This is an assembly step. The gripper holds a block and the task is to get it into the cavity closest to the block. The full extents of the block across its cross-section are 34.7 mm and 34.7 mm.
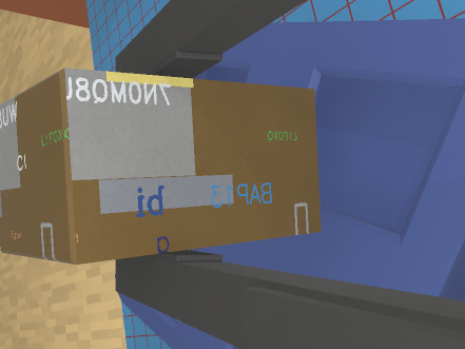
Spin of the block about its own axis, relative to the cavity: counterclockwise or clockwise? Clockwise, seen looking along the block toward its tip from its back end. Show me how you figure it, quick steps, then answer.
Across its tip, its midline runs from (255, 107) to (261, 227)
Matched to the cavity, that would run from (273, 106) to (244, 223)
So it's rolled about 20° counterclockwise
So: counterclockwise

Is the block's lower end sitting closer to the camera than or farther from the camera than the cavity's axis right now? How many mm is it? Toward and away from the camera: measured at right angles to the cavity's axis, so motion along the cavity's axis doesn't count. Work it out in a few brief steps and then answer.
Tip at (258, 167), cavity at (354, 147)
Gap along the axis ≈ 20.0 mm
Pushed straight in, it lands at (308, 172)
Its miss has a component of 39.3 px farther from the camera
Scale that way ≈ 3.33 px/mm
Offset = 39.3 / 3.33 = 11.8 mm
So: farther, 11.8 mm

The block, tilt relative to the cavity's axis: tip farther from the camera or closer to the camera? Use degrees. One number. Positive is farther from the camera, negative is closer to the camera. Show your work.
Tip at (258, 167)
50 mm back along its center line: (109, 172)
If it were straight, that would be at (102, 152)
The difference has a component of 8.6 px closer to the camera
At about 2.26 px/mm, that's 8.6 / 2.26 = 3.8 mm
Its back end leans asin(3.8 / 50) = 4° that way, so its tip points farther from the camera
So: 4

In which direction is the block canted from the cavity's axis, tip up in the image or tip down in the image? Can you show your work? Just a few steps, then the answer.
Tip at (258, 167)
50 mm back along its center line: (109, 172)
If it were straight, that would be at (102, 152)
The difference has a component of 18.5 px down in the image
At about 4.36 px/mm, that's 18.5 / 4.36 = 4.2 mm
Its back end leans asin(4.2 / 50) = 5° that way, so its tip points up in the image
So: up

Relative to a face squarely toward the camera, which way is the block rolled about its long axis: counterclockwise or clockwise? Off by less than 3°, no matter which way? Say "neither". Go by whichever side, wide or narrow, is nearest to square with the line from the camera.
counterclockwise
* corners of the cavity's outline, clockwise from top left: (318, 74), (456, 86), (396, 234), (280, 192)
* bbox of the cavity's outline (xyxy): [280, 74, 456, 234]
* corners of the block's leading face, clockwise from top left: (209, 118), (313, 92), (319, 228), (215, 226)
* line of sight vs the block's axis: 38°
